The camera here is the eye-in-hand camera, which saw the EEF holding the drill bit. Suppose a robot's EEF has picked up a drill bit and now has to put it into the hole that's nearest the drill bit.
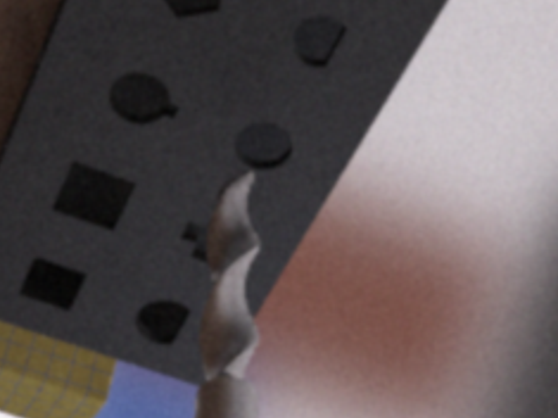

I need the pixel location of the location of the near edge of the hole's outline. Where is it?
[264, 122]
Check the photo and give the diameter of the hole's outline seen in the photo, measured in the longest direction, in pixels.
58 px
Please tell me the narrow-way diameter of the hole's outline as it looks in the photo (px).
48 px
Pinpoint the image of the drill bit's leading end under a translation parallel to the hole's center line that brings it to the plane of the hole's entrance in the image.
[238, 136]
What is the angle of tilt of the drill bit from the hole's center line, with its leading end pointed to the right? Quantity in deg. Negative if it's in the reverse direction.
-0.3
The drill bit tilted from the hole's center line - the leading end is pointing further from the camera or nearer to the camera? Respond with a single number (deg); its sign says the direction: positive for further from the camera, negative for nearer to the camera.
0.8
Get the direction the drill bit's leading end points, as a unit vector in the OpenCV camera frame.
[0.00, -0.55, 0.83]
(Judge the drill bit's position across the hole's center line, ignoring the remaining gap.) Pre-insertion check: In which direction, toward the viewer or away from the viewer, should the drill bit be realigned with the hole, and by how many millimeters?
Away from the viewer, 2 mm
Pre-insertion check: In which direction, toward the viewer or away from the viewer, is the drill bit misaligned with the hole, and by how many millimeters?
Toward the viewer, 2 mm
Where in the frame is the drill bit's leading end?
[235, 187]
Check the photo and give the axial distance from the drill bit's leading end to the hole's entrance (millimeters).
17 mm
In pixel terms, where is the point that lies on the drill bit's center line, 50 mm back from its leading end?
[227, 384]
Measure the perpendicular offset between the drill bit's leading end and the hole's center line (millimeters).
5 mm
